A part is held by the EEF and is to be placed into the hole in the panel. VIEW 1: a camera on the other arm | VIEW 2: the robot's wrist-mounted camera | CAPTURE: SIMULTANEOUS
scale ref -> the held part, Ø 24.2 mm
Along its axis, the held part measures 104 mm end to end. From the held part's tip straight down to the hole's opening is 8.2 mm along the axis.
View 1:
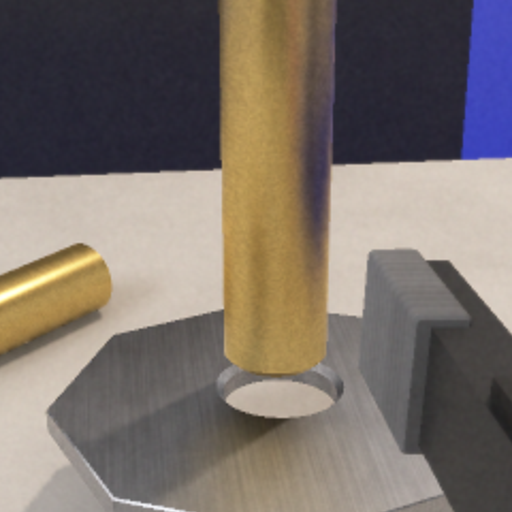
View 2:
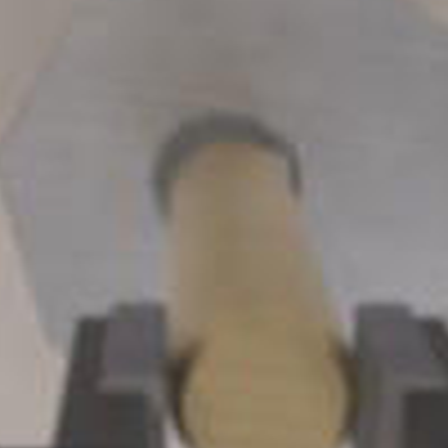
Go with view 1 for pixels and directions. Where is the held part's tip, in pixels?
x=274, y=356
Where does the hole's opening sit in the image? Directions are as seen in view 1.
x=279, y=385
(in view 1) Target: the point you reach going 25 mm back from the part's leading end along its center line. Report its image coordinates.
x=275, y=260
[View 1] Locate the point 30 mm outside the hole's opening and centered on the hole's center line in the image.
x=280, y=271
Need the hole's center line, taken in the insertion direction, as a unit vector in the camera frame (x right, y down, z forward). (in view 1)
[0.05, 0.91, 0.42]
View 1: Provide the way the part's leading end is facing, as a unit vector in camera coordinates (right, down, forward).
[0.06, 0.91, 0.42]
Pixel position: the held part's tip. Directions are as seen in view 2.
x=230, y=198
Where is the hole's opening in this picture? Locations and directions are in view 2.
x=226, y=181
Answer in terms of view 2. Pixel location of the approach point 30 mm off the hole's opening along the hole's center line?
x=232, y=220
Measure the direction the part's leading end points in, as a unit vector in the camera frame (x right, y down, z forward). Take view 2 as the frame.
[0.00, -0.36, 0.93]
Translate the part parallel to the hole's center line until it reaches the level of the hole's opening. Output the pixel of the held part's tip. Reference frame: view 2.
x=229, y=188
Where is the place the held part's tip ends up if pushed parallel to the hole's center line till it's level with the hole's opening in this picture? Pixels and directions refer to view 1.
x=274, y=387
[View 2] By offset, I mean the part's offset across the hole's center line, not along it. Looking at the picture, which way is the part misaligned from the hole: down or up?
Down
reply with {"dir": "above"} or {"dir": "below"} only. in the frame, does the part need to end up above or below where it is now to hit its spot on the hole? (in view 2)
{"dir": "above"}
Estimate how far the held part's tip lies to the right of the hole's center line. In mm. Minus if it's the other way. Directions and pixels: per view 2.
1
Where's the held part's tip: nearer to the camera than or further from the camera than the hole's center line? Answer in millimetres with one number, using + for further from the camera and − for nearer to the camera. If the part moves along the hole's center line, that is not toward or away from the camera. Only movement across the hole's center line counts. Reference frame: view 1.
-1
